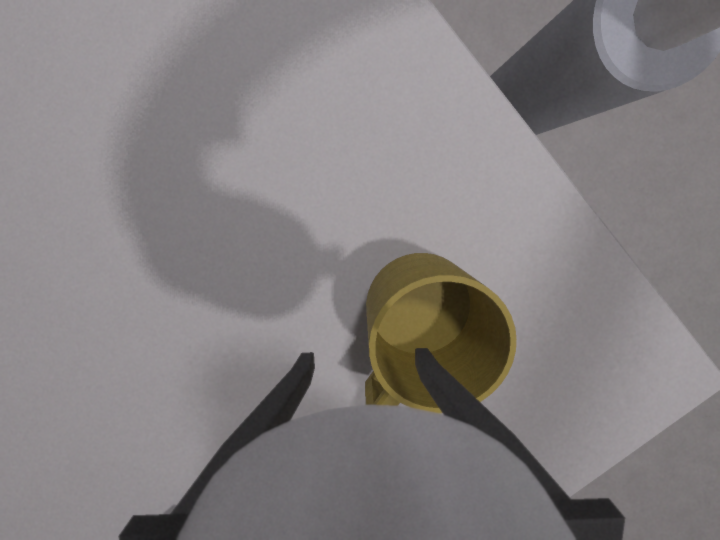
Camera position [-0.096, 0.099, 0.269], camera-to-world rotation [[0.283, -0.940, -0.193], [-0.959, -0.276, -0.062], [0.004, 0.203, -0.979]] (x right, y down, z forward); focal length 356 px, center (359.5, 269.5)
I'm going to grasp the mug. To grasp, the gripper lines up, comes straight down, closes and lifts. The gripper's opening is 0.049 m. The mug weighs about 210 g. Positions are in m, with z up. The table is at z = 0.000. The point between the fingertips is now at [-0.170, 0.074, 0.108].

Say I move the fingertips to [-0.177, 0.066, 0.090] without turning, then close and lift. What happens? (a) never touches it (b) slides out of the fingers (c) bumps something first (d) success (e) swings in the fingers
a
